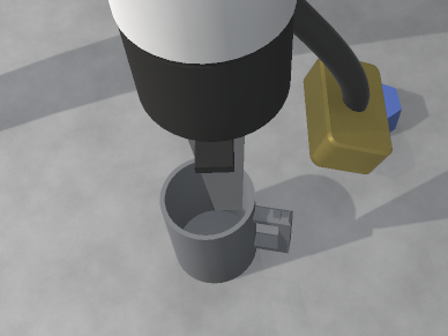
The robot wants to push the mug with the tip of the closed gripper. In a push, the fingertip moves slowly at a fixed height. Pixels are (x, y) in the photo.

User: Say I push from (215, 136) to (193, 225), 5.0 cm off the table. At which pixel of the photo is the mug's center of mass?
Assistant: (220, 226)

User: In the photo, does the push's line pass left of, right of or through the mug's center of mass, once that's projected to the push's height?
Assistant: Left of it

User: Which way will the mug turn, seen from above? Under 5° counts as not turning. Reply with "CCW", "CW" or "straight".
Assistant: CCW
